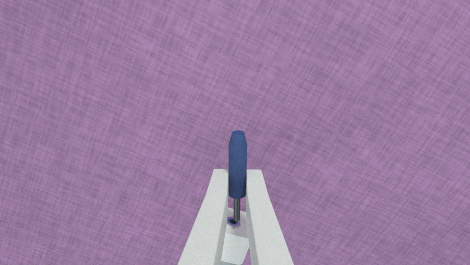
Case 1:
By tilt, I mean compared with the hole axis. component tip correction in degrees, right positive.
-15

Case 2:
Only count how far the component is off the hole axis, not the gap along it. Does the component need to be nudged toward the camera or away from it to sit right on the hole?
Away from it

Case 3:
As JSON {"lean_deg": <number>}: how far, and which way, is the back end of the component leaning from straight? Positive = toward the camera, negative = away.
{"lean_deg": 6}
